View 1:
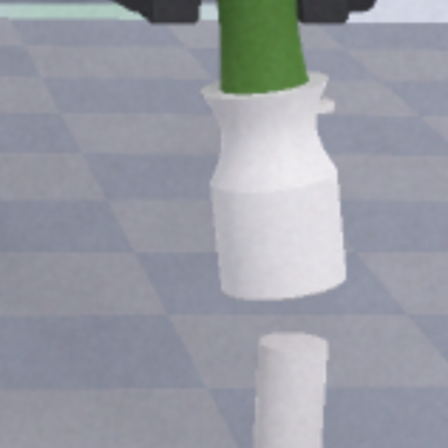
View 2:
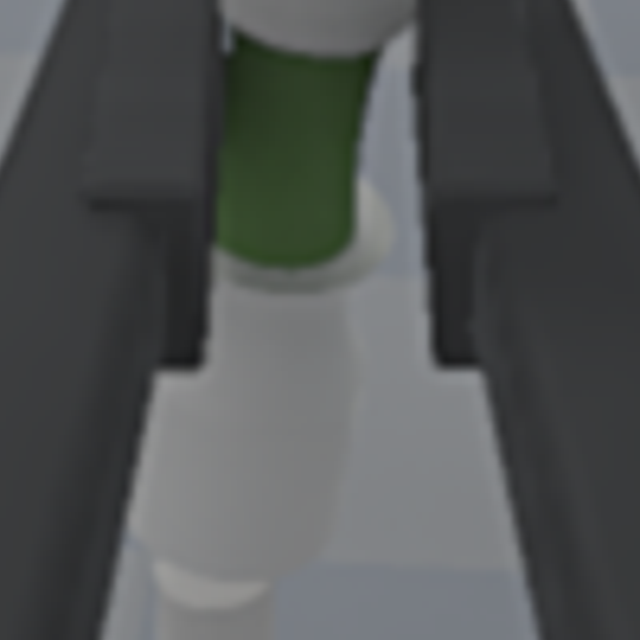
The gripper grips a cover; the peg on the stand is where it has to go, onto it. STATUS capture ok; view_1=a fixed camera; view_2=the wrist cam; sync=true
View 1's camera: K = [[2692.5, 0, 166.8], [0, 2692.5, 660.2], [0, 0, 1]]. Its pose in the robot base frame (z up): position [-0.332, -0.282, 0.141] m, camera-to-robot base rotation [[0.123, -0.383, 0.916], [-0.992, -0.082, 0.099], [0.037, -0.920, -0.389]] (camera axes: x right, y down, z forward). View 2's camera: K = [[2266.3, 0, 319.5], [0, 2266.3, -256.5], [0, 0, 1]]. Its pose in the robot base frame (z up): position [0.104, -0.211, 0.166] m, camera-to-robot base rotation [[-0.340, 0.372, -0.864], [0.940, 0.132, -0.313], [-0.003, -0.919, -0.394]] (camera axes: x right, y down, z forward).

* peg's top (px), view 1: (293, 342)
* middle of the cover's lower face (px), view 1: (283, 284)
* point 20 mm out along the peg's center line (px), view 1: (302, 181)
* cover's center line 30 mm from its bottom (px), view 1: (259, 38)
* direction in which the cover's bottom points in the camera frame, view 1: [0.11, 0.92, 0.38]
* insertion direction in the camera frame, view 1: [-0.04, 0.92, 0.39]
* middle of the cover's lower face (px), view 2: (229, 501)
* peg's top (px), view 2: (214, 564)
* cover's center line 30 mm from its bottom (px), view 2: (287, 147)
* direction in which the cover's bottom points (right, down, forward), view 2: [-0.14, 0.89, 0.43]
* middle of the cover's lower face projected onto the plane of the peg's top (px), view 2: (231, 579)
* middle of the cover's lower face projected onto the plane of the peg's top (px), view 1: (280, 339)

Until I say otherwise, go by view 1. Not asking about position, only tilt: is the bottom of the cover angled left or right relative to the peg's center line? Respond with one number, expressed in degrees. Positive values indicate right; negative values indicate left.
+9

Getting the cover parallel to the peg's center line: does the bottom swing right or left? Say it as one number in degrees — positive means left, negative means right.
+9

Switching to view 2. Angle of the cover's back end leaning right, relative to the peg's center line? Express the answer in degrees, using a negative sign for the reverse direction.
+8

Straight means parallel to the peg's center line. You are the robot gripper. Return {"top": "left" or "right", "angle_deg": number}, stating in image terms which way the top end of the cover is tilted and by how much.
{"top": "right", "angle_deg": 8}

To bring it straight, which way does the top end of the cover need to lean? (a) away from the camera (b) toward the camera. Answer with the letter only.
a

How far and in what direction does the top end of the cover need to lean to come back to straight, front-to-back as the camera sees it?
3° away from the camera
